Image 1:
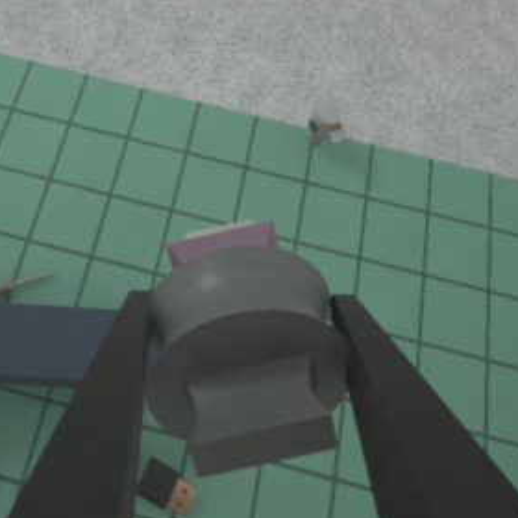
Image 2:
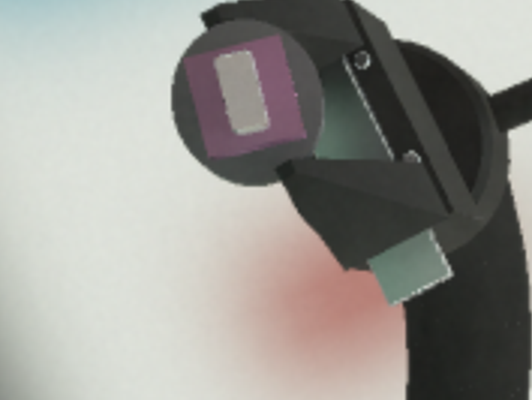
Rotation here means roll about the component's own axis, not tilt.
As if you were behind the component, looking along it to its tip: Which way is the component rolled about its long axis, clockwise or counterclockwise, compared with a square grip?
Counterclockwise
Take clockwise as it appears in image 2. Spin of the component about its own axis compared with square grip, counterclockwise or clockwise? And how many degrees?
12° clockwise
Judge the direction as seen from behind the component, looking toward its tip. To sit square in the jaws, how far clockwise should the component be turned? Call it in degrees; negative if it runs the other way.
12
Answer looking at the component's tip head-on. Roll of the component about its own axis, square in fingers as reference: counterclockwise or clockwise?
Clockwise
